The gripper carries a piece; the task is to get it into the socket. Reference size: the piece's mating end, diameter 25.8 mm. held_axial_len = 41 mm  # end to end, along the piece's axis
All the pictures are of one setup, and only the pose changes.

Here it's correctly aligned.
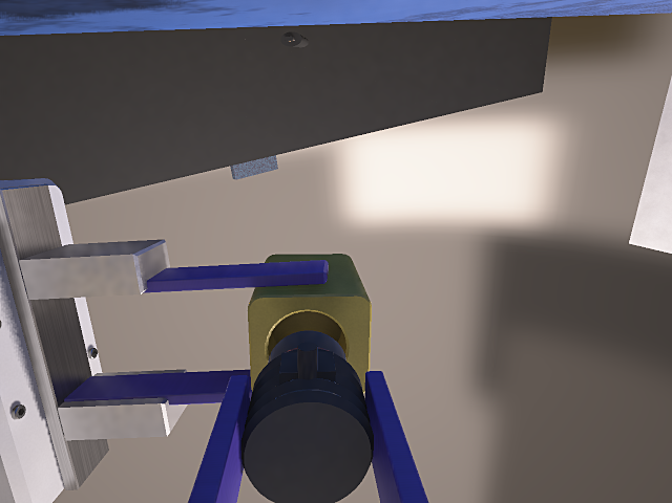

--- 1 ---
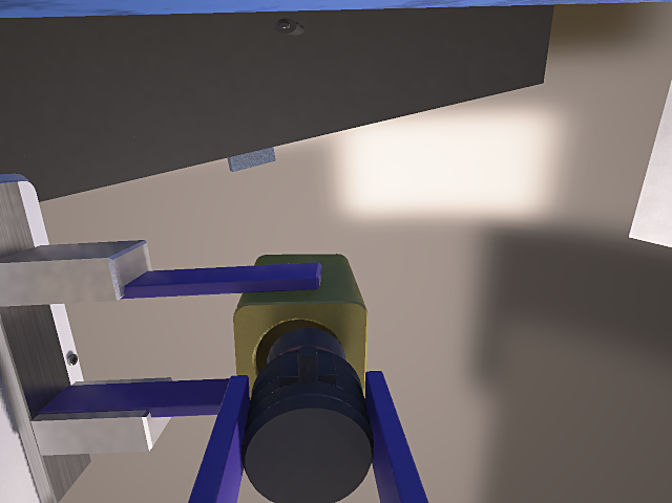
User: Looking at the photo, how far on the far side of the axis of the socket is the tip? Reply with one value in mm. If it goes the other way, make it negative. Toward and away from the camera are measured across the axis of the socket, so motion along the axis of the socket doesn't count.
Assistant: 0.2
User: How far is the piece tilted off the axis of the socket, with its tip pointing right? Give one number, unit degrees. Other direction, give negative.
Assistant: 0

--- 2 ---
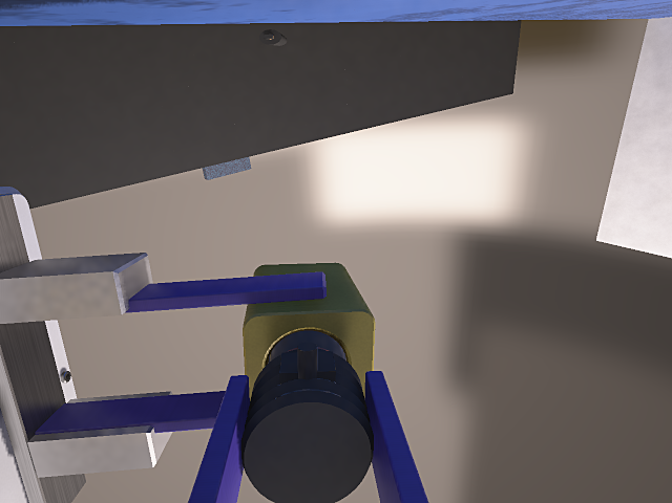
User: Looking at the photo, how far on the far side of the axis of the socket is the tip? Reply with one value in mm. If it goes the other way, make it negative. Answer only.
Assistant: -2.1
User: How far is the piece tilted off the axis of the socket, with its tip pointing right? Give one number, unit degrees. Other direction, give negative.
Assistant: 4

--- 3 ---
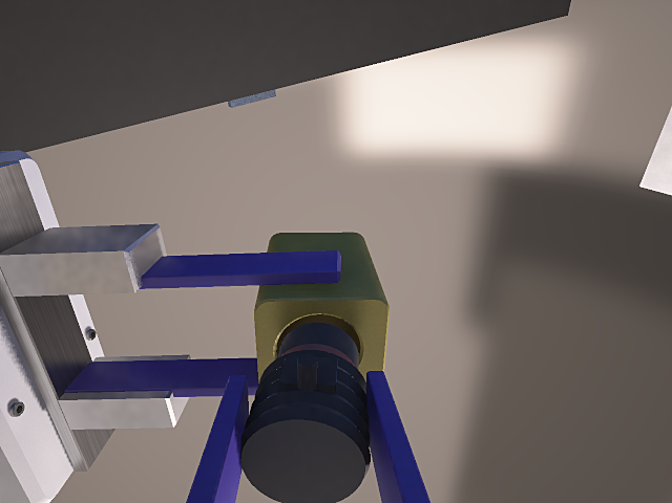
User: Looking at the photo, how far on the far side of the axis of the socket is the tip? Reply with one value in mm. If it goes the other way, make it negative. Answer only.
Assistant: -0.5
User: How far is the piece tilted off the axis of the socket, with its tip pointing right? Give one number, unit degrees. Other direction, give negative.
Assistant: 7

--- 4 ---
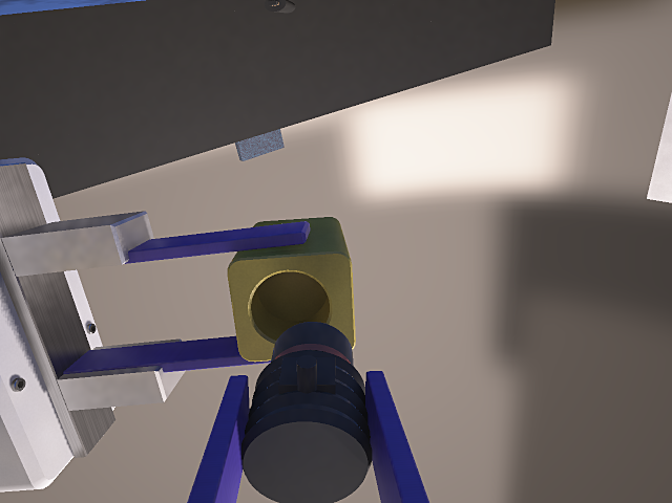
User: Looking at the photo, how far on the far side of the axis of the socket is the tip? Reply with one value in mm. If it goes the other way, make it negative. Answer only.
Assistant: 8.0
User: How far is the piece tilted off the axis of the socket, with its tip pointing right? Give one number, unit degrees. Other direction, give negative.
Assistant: 2
